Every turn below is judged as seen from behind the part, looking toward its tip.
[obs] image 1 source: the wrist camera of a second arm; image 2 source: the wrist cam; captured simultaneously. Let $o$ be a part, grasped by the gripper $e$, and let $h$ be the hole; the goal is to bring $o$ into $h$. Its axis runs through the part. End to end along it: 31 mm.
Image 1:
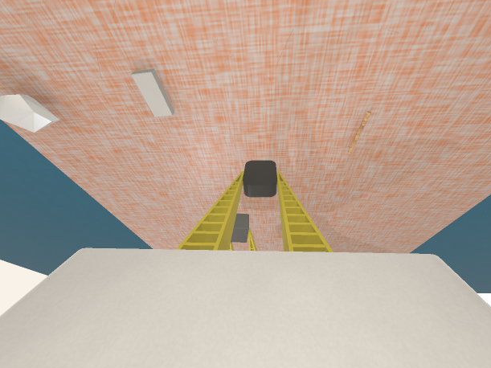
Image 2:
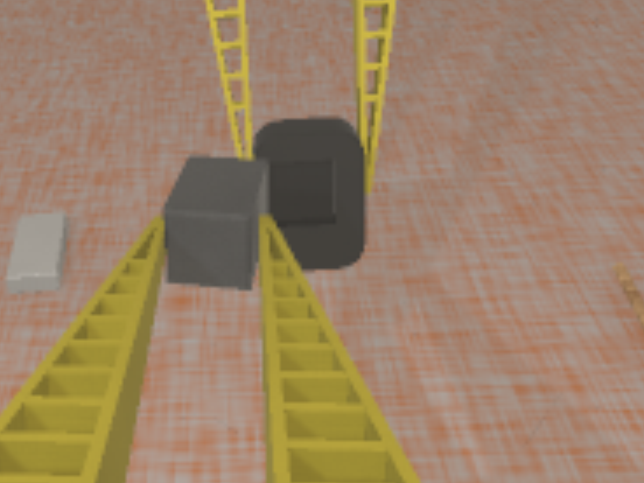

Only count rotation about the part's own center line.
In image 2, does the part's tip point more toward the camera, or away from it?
Away
